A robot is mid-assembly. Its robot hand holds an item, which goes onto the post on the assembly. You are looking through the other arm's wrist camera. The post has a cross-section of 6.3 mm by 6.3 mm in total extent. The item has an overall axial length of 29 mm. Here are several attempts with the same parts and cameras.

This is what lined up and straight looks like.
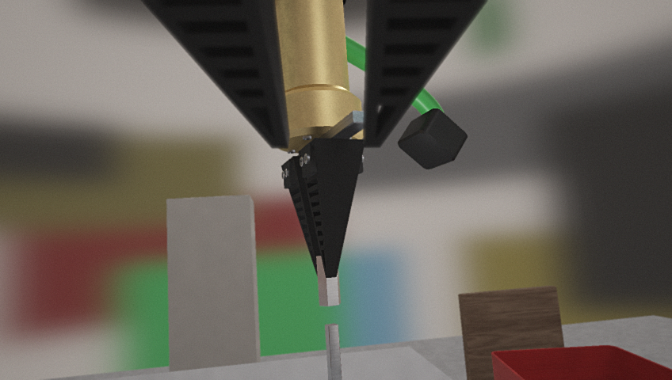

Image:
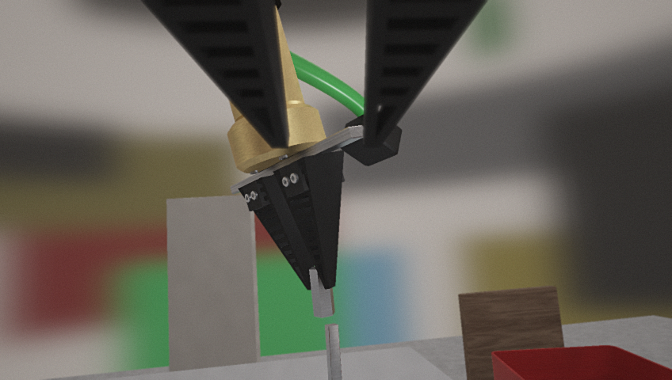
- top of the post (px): (331, 324)
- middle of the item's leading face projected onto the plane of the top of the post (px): (325, 322)

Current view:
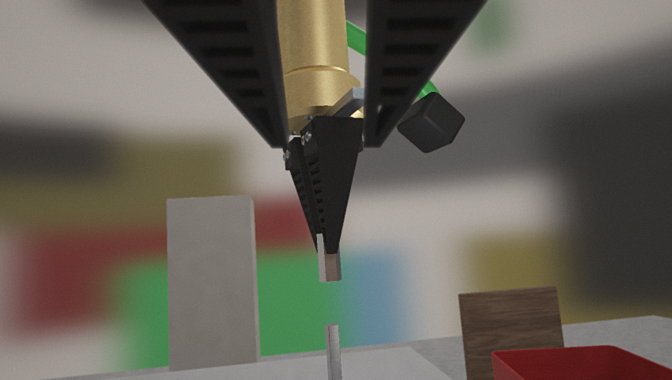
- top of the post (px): (331, 324)
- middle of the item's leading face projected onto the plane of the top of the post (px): (333, 323)

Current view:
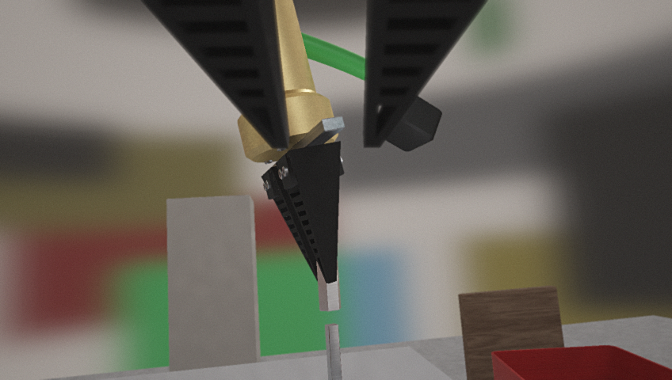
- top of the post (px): (331, 324)
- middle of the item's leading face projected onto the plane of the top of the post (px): (331, 324)

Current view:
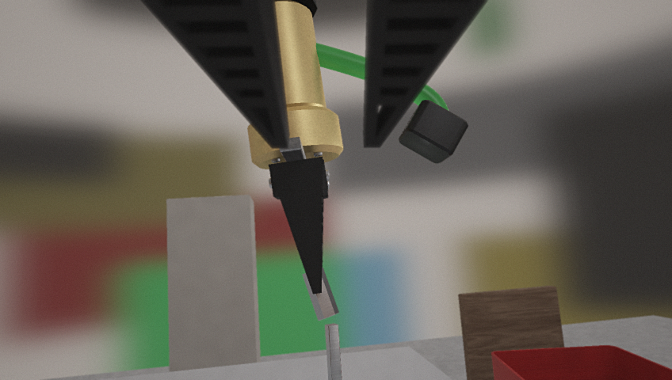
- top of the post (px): (331, 324)
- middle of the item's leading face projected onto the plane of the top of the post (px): (329, 323)

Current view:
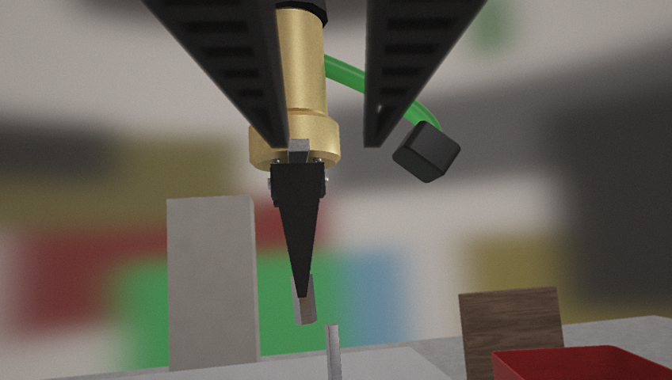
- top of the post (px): (331, 324)
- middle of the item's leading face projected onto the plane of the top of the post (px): (306, 323)

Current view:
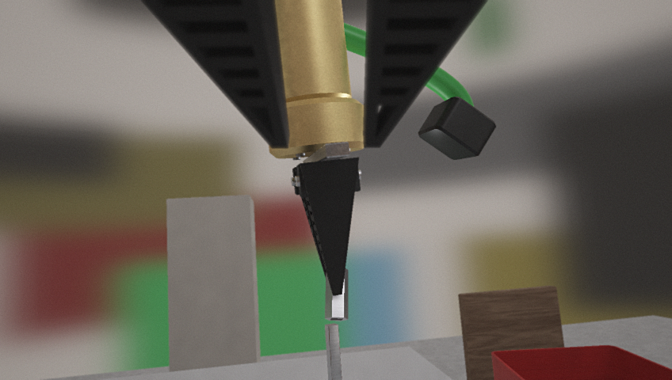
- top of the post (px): (331, 324)
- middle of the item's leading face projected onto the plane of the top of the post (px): (337, 327)

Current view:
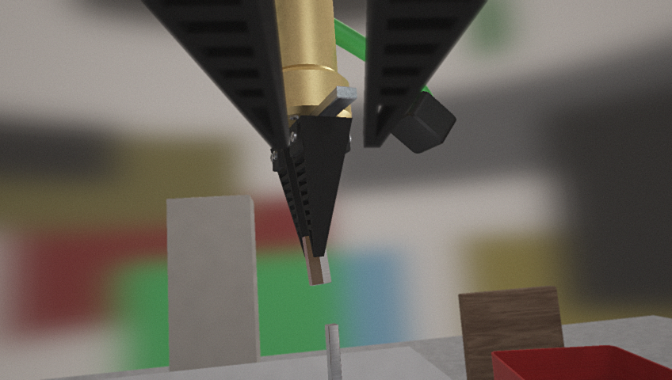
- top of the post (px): (331, 324)
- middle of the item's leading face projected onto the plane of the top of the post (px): (323, 325)
